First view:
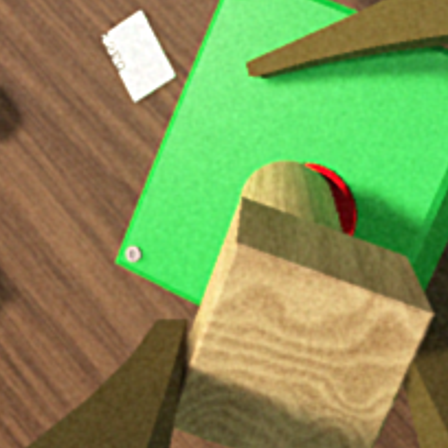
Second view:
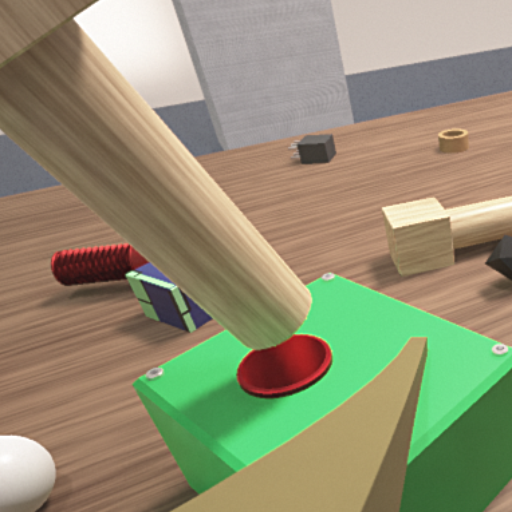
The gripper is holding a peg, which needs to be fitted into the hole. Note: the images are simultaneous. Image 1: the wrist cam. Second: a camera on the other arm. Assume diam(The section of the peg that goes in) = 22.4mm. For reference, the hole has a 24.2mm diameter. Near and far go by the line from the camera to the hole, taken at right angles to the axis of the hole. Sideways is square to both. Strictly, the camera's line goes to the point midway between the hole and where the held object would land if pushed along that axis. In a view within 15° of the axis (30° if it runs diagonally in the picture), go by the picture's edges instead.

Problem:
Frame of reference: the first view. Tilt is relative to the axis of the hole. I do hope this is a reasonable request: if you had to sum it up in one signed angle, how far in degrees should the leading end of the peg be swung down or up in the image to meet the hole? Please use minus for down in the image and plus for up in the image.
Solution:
-12.8°
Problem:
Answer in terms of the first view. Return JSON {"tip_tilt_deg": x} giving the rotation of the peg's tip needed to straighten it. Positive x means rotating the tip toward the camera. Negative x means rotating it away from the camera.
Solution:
{"tip_tilt_deg": 17.6}
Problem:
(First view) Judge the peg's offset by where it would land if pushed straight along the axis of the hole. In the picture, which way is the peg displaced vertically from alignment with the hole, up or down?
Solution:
Up
